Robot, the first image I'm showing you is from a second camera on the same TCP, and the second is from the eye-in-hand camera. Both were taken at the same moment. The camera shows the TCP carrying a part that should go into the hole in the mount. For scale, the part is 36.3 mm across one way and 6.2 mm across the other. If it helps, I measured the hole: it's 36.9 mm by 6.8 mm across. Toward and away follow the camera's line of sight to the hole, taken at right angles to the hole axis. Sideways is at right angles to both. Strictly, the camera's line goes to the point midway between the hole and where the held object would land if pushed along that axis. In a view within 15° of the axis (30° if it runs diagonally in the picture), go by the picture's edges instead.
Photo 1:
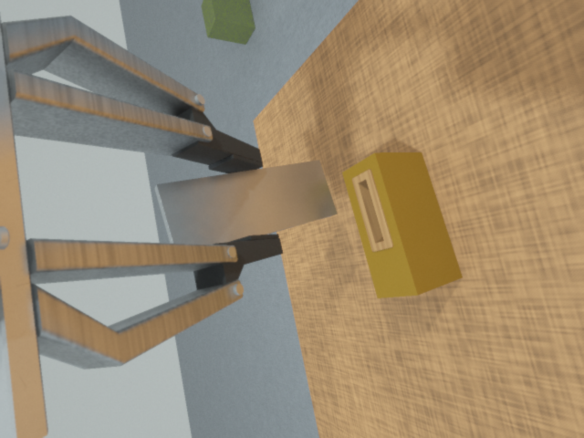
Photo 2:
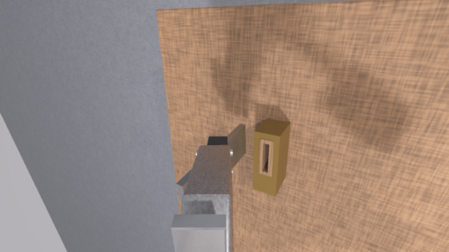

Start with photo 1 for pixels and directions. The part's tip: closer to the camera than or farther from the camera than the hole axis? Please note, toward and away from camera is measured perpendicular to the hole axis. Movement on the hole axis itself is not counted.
farther
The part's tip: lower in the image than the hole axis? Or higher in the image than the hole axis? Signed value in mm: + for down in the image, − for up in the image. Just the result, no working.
-16.9
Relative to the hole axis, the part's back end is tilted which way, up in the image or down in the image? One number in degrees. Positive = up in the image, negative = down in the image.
-6
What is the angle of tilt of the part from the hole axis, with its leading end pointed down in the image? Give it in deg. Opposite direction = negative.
-6
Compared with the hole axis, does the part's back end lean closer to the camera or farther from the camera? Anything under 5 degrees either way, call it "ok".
ok
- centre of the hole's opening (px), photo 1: (370, 211)
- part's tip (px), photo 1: (325, 188)
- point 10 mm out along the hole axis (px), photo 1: (358, 213)
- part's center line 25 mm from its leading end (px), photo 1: (293, 195)
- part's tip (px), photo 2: (243, 138)
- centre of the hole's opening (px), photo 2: (265, 158)
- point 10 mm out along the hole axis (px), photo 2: (262, 162)
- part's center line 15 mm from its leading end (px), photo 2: (236, 145)
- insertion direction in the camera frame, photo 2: [0.51, -0.36, 0.78]
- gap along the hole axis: 7.9 mm
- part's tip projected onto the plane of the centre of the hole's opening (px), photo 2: (246, 135)
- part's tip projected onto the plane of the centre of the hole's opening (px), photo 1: (335, 187)
